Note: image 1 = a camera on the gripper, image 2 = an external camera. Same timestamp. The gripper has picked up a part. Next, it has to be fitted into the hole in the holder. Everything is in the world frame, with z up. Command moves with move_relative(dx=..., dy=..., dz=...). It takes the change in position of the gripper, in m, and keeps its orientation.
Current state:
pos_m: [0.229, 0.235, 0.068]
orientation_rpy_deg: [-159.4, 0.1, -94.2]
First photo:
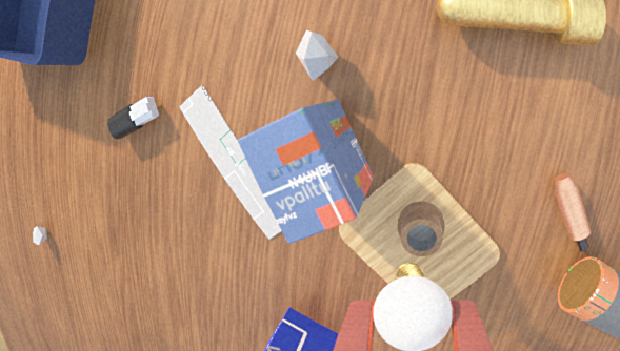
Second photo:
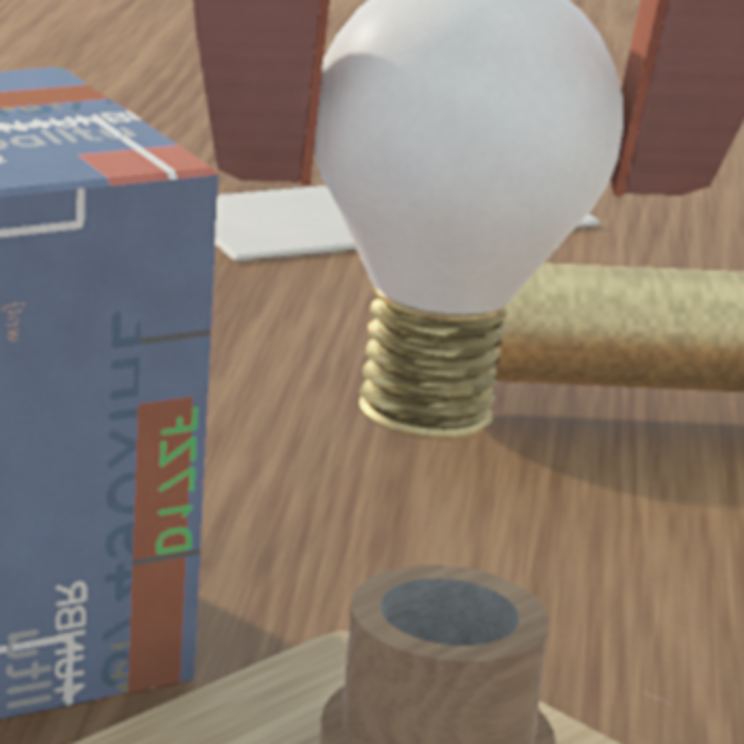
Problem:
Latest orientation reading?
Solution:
[-159.4, 0.1, -94.2]
